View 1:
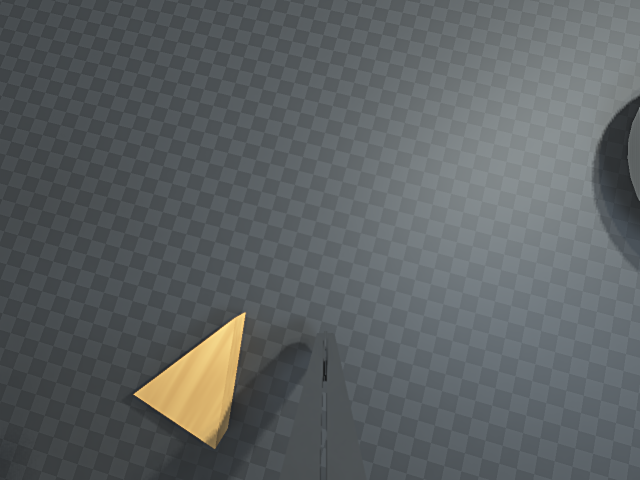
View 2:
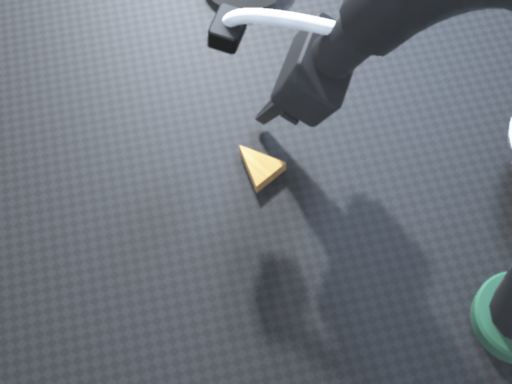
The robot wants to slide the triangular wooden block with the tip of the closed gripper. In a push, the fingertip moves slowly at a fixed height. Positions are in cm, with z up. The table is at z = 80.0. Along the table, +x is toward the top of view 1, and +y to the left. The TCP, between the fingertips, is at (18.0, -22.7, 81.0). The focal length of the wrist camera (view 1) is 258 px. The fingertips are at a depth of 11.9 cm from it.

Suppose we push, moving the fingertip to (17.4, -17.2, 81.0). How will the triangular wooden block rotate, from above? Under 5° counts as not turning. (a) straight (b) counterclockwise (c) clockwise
b

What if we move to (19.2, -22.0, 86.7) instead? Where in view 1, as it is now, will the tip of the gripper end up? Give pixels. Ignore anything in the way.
(295, 352)

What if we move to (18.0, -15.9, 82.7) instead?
(157, 351)
